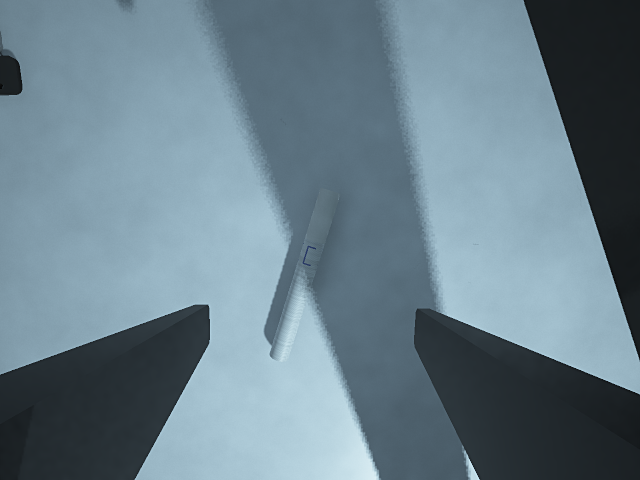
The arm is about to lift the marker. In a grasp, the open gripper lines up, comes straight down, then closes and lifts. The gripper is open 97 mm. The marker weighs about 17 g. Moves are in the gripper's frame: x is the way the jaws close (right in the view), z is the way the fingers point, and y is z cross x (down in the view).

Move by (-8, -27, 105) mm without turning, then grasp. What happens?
It's held firmly, and lifts cleanly.

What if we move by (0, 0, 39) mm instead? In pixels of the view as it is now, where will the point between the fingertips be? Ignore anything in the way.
(313, 299)

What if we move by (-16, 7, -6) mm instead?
(277, 343)

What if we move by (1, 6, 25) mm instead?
(315, 317)

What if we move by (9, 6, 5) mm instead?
(331, 331)
